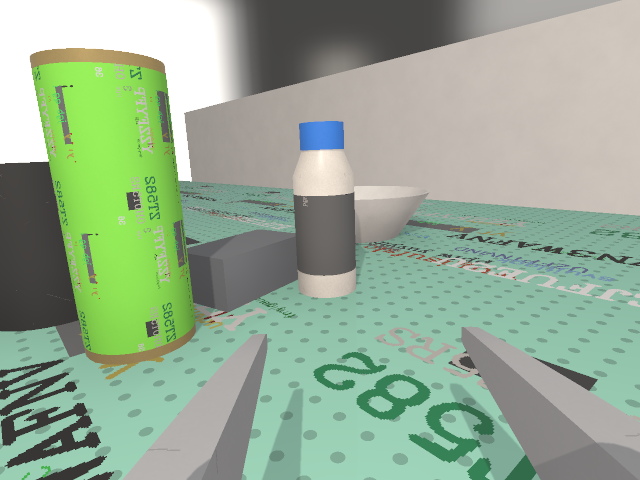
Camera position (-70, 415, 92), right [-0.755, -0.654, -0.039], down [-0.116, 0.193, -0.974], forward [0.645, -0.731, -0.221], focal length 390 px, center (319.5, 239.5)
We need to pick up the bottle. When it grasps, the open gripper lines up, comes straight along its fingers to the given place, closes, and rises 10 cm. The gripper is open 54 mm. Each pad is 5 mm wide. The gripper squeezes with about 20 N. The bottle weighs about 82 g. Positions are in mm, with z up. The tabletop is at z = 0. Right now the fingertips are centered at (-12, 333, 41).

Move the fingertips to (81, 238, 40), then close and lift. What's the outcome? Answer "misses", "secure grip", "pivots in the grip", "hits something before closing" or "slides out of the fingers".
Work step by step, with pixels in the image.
Open fingertips: (283, 239) and (371, 235)
Their height above the table: 40 mm
Way in: clear.
Between the pads: nothing. They close 3 mm short of it.
Answer: misses

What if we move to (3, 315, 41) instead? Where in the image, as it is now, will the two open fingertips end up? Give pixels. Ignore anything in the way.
(276, 307) and (437, 301)

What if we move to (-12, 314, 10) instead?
(316, 404) and (479, 399)
